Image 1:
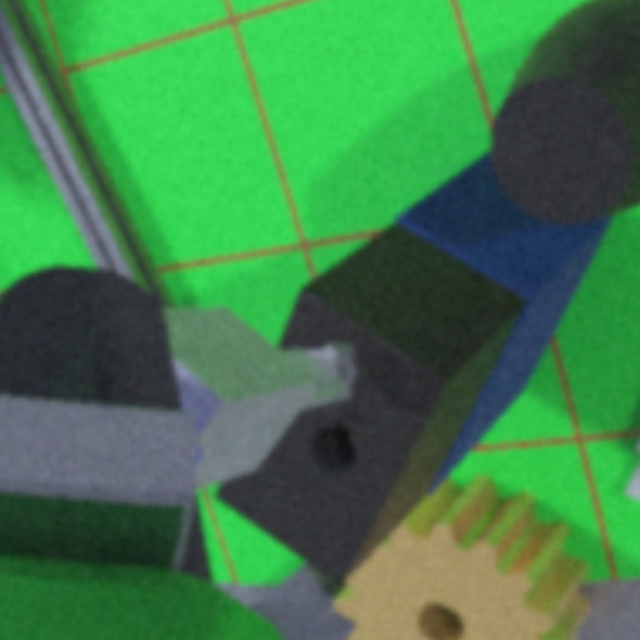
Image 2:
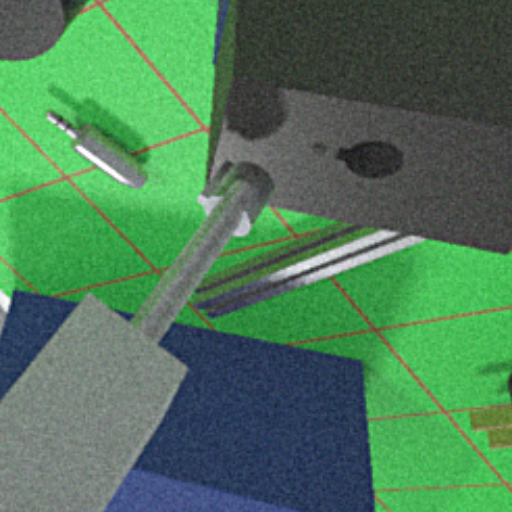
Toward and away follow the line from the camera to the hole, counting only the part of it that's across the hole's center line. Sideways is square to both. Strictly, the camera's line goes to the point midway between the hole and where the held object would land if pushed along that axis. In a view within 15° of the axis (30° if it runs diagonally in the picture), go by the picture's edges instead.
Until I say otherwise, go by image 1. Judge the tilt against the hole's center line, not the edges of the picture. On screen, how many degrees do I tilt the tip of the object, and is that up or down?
8°, up

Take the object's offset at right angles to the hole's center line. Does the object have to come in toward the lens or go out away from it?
out

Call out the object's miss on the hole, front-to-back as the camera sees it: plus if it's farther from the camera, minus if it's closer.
-15.5 mm

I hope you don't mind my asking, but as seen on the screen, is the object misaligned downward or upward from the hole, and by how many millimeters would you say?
Upward, 9.9 mm

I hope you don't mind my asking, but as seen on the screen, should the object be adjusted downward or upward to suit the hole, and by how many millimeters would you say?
Downward, 9.9 mm

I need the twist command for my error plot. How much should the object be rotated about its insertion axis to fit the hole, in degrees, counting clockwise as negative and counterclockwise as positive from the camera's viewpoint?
5°

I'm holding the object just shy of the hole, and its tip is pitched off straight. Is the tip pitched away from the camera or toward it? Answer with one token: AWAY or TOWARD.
AWAY

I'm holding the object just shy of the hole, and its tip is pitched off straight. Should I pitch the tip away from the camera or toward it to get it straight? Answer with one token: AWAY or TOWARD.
TOWARD
